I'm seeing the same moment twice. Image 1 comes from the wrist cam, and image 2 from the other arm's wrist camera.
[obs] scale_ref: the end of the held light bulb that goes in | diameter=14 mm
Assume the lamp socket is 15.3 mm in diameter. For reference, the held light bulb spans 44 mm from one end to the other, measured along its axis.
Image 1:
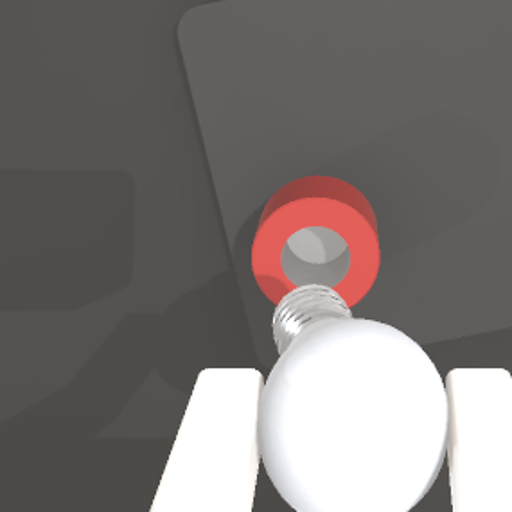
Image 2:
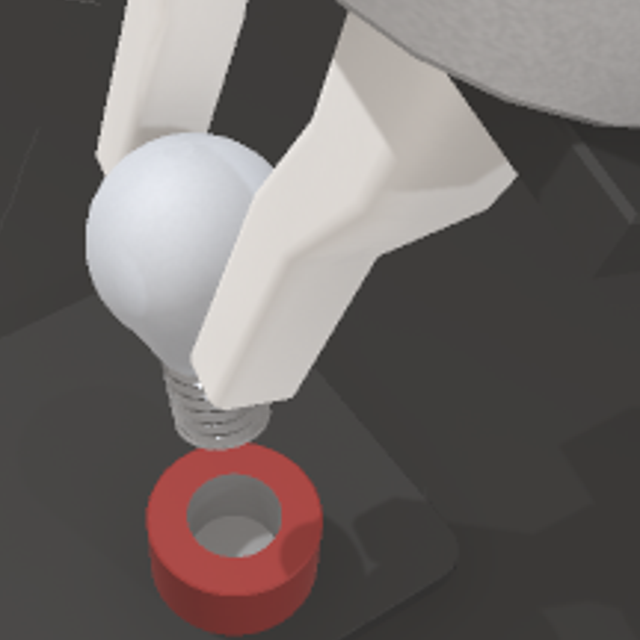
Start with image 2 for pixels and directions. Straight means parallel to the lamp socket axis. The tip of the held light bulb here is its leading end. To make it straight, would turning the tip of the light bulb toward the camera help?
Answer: No
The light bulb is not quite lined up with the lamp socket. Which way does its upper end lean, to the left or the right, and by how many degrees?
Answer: To the left, 7°
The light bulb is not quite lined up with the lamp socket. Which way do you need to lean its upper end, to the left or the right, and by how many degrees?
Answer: To the right, 7°
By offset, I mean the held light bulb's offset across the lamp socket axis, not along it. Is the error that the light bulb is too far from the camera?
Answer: No
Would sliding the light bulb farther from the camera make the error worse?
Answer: No
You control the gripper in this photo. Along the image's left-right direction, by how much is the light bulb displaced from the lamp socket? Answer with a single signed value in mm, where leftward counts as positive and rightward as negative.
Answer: +1.8 mm
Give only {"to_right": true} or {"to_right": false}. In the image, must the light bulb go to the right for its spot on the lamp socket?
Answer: {"to_right": true}
